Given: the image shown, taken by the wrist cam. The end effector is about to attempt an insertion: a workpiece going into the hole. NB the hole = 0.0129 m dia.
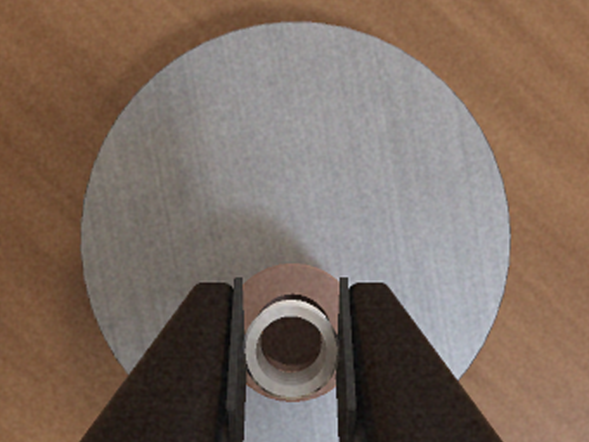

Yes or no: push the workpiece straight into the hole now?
Yes. It's lined up and straight, so push it straight in.

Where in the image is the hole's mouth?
x=292, y=333

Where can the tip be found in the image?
x=291, y=342

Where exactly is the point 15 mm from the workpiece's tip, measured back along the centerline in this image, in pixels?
x=291, y=349

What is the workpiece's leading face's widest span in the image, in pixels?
84 px

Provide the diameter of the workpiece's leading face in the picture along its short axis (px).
83 px

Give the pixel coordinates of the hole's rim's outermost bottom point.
x=292, y=372

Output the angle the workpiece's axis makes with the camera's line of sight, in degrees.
3°

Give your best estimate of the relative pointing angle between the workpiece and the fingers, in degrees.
39°

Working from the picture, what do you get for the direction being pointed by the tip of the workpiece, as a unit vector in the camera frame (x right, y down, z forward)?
[0.00, -0.10, 1.00]

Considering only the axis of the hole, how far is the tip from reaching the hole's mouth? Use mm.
Can't tell exactly from nearly end-on: roughly 12 to 30 mm. A side view would help.

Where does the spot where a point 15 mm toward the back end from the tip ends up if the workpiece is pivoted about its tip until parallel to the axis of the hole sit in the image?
x=291, y=349

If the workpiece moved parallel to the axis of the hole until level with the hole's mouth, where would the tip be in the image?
x=291, y=333
